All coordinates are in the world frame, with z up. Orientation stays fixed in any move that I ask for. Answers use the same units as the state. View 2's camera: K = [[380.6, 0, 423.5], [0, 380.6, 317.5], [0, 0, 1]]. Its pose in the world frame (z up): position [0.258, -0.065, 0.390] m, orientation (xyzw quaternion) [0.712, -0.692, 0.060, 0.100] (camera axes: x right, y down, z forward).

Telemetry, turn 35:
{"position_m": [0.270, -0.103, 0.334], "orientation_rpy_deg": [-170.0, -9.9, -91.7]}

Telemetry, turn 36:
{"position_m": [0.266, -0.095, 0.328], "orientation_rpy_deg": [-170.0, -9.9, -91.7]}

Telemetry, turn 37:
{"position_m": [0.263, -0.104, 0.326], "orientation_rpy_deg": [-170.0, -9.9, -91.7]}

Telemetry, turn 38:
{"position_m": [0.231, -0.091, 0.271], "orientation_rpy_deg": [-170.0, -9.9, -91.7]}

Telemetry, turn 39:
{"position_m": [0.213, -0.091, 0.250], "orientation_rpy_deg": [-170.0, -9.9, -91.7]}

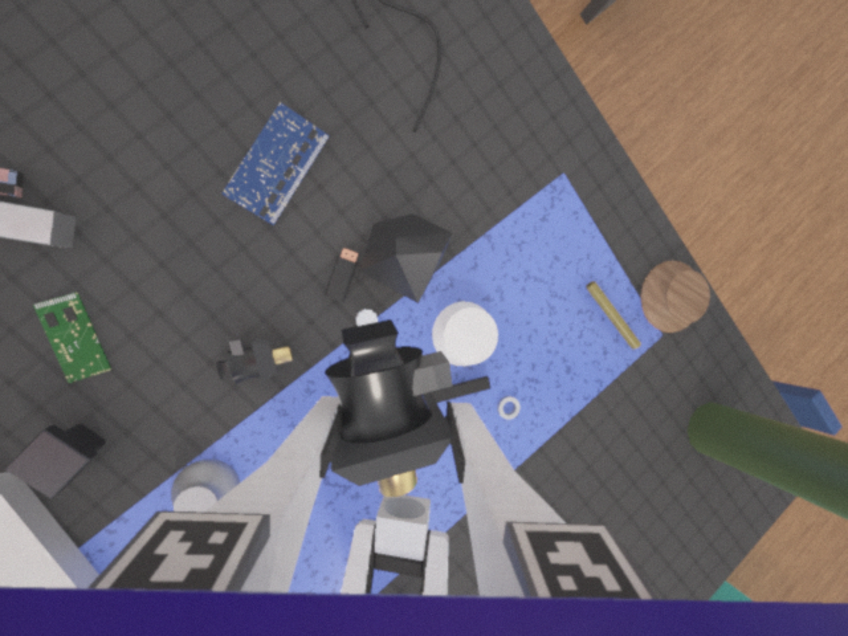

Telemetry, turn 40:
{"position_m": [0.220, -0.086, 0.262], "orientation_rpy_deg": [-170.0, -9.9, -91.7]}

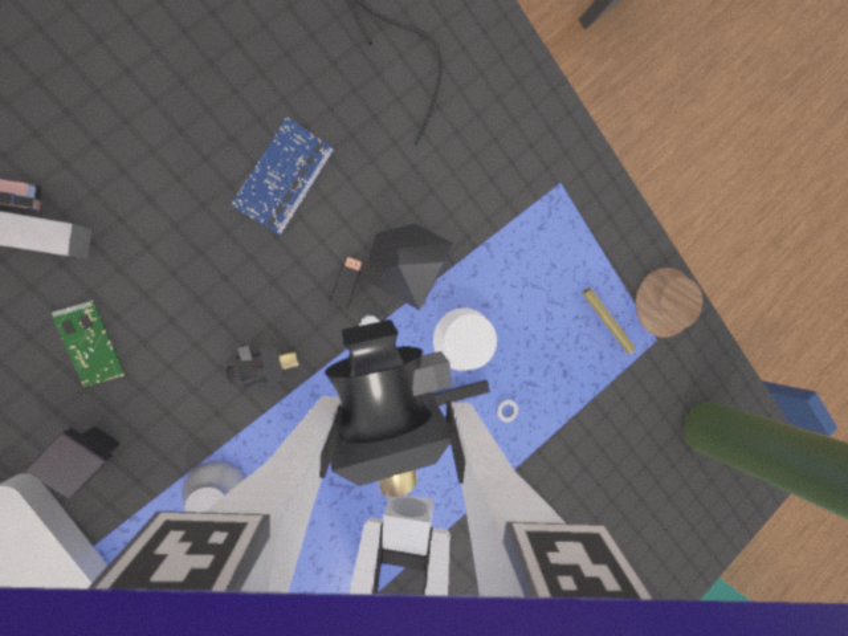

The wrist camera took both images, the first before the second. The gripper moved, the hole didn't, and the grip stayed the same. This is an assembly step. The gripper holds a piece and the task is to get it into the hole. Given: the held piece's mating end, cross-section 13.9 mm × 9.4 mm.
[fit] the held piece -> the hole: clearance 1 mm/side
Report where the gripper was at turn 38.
[0.231, -0.091, 0.271]

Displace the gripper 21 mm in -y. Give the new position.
[0.220, -0.107, 0.262]
